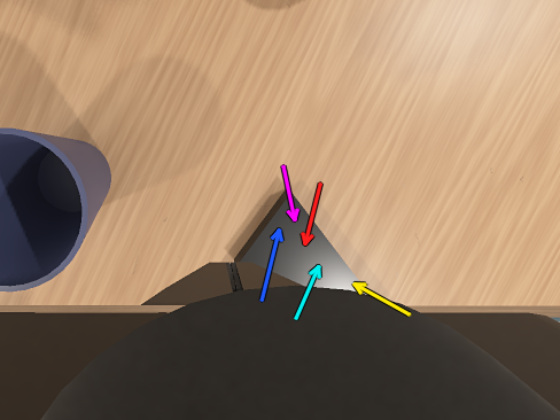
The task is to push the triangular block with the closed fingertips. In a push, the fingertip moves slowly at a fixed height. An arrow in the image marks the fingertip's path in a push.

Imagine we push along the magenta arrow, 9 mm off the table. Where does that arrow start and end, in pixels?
From (283, 166) to (294, 219)

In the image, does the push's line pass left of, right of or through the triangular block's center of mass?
Through it

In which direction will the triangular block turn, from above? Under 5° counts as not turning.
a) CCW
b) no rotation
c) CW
b
